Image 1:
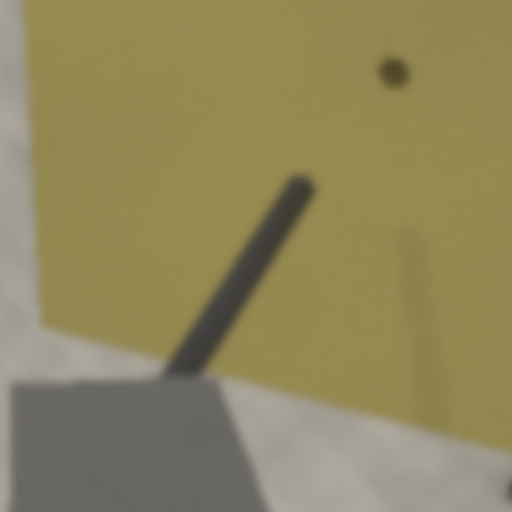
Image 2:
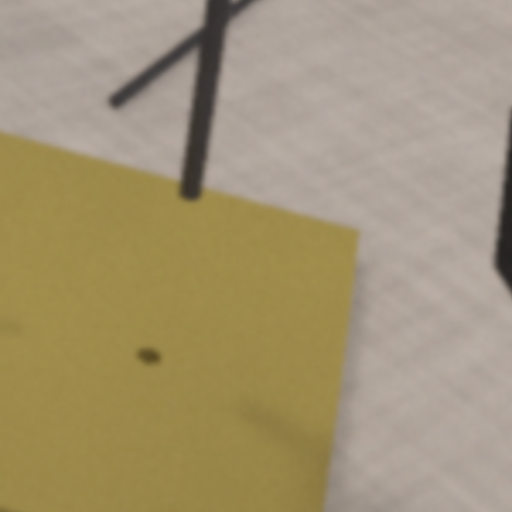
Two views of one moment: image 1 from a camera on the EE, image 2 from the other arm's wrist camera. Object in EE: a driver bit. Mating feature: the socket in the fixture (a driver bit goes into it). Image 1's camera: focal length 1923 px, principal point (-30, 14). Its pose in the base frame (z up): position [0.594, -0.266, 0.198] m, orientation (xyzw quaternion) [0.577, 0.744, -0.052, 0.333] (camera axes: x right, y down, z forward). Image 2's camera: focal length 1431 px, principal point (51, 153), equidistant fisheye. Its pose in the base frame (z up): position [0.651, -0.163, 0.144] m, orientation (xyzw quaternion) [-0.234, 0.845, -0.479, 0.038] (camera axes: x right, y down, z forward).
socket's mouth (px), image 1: (394, 73)
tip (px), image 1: (301, 187)
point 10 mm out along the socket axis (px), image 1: (358, 104)
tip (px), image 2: (189, 194)
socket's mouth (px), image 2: (148, 355)
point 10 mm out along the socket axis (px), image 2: (162, 304)
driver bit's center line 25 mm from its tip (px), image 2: (212, 42)
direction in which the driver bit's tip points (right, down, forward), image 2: [-0.05, 0.77, 0.63]
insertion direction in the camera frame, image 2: [-0.16, 0.83, 0.54]
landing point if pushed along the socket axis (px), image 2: (143, 369)
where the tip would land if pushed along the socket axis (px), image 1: (422, 79)

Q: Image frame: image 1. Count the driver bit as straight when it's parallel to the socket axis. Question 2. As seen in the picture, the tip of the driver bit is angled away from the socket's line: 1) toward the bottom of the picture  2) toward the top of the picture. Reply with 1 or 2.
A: 2

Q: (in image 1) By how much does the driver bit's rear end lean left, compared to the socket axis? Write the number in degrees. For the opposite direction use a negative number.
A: -8

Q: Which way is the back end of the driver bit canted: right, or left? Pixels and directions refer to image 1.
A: It's canted right.

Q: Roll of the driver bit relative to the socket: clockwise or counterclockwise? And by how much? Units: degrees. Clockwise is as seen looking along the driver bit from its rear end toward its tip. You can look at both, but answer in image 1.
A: Can't tell exactly from this view: somewhere between 20° clockwise and 18° counterclockwise. I'd look again from closer, or from another side.

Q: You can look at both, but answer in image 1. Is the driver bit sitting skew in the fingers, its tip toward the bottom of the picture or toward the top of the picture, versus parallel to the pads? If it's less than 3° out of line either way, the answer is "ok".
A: up
